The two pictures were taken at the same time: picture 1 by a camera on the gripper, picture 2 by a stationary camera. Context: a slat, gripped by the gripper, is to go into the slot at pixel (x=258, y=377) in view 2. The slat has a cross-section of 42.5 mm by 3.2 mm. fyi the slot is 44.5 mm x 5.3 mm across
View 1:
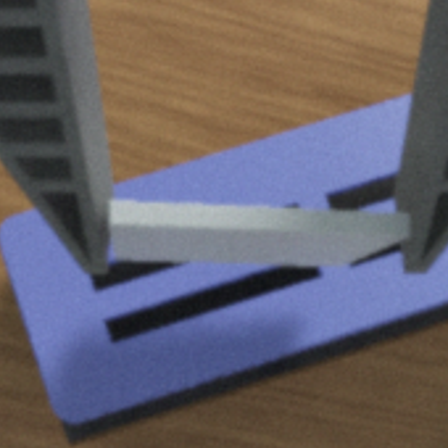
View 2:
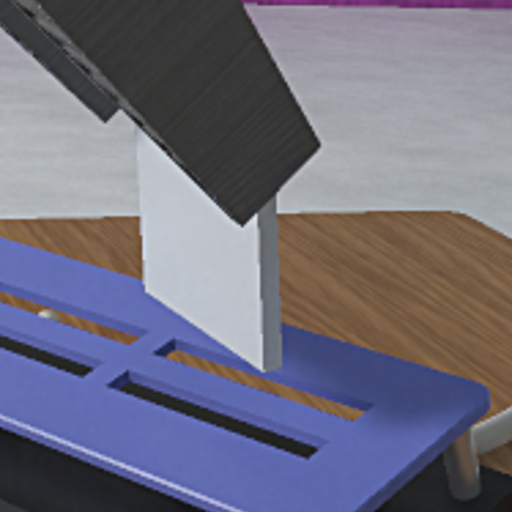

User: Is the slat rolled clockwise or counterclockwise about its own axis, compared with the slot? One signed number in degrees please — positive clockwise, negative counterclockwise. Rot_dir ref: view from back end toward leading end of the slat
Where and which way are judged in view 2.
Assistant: 19

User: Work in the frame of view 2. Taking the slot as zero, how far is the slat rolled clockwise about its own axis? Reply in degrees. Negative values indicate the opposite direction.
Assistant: 19

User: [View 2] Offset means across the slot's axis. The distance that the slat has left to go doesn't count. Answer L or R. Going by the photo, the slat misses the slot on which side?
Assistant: L

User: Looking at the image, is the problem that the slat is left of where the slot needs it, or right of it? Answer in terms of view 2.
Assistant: It's left of it.

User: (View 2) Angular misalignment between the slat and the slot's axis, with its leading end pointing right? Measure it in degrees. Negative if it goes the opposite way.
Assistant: -9

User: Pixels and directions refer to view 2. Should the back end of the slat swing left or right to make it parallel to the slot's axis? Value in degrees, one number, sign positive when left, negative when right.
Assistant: 9

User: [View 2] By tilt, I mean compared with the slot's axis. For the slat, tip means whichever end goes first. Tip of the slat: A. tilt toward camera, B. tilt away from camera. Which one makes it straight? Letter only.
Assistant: B

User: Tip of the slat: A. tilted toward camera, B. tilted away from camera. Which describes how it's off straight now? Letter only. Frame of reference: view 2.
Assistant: A

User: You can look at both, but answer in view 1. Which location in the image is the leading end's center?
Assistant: x=229, y=254

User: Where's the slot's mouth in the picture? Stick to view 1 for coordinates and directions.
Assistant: x=214, y=297

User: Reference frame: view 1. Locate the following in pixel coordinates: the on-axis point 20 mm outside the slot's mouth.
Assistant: x=216, y=267

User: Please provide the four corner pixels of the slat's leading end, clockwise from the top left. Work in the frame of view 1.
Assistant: x=115, y=242, x=340, y=249, x=340, y=267, x=115, y=259

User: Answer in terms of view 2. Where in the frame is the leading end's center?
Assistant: x=209, y=328

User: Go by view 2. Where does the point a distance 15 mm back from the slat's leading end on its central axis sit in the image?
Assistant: x=205, y=238

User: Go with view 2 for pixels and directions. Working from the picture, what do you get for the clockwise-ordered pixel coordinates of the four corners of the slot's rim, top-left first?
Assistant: x=151, y=353, x=173, y=338, x=375, y=404, x=353, y=421

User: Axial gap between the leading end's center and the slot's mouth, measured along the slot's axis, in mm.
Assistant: 10.6 mm

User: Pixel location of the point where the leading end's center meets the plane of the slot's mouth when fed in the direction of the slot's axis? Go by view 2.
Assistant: x=222, y=384

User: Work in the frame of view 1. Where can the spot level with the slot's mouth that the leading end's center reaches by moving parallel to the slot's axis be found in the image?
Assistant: x=227, y=271
